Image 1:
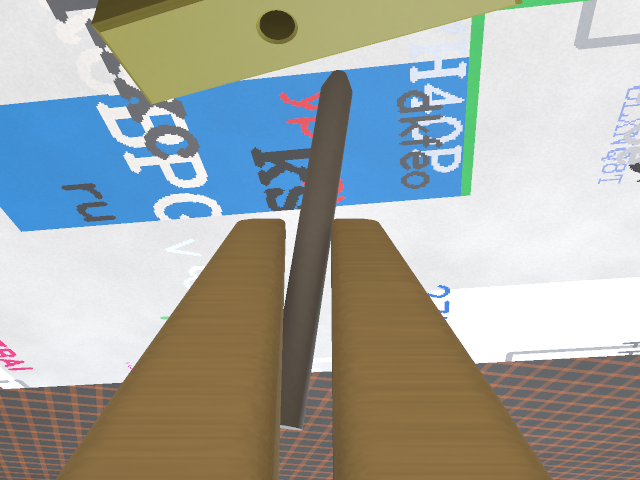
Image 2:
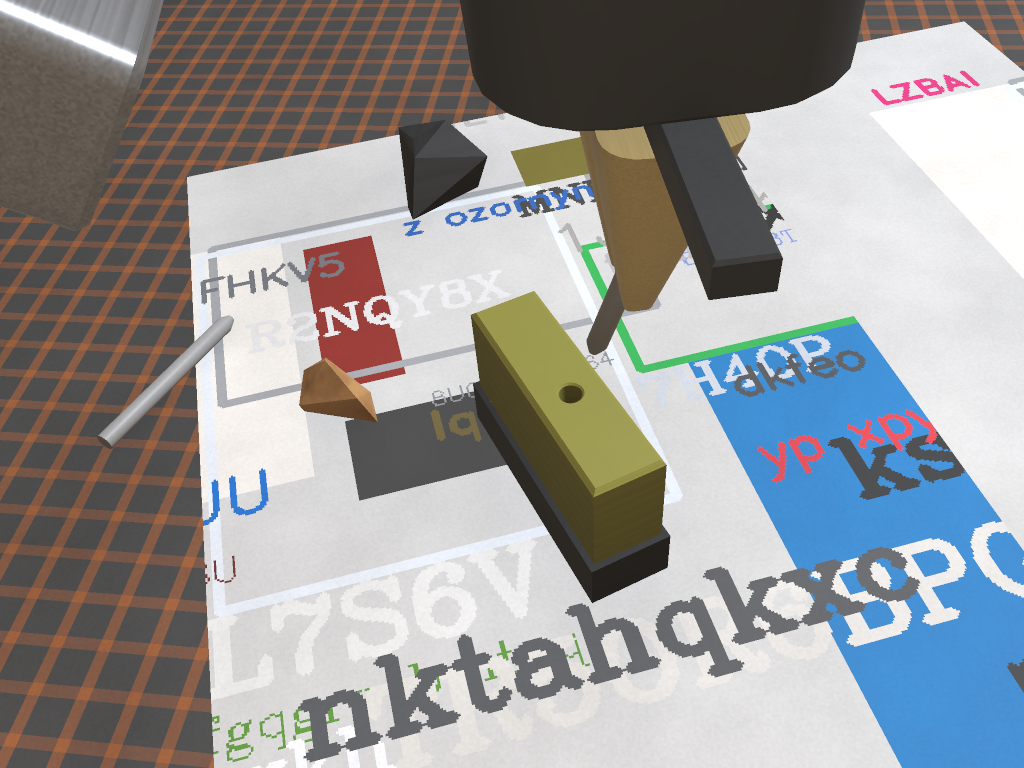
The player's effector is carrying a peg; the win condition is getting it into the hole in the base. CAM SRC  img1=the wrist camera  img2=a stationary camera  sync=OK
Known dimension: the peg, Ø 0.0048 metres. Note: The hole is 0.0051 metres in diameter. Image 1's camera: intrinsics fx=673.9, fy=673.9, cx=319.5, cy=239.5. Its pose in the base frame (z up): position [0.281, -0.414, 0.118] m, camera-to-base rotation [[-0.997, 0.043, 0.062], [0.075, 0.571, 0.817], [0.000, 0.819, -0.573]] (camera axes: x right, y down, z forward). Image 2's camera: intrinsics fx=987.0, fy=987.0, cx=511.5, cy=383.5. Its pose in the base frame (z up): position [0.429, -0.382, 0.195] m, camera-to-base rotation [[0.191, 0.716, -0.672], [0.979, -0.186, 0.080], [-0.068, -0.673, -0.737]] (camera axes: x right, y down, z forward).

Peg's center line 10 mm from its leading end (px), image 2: [606, 322]
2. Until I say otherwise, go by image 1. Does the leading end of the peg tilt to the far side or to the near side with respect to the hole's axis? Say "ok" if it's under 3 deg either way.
Near side
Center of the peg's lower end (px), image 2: [593, 350]
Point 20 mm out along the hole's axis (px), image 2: [567, 325]
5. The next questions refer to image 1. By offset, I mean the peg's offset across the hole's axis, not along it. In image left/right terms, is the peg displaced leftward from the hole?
No
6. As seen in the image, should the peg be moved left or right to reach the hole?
Left
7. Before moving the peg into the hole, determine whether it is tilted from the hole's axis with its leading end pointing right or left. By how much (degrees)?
Right, 8 deg
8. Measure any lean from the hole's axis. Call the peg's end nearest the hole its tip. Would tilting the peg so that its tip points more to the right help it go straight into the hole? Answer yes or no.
no
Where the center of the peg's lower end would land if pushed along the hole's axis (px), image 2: [593, 358]
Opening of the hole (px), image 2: [570, 392]
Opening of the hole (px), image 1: [277, 27]
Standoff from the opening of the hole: 2 mm
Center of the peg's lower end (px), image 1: [339, 74]
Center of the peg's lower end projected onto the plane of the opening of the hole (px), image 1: [339, 63]
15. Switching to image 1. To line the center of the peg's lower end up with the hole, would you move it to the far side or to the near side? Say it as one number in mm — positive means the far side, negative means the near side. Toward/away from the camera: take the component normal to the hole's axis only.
-6
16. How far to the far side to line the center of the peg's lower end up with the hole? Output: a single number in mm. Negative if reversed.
-6
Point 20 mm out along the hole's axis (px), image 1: [271, 128]
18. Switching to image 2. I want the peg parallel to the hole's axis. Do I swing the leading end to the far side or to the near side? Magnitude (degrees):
Near side, 6 deg
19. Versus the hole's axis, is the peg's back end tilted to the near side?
Yes
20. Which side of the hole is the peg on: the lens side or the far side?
the far side
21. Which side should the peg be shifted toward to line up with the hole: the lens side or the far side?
the lens side
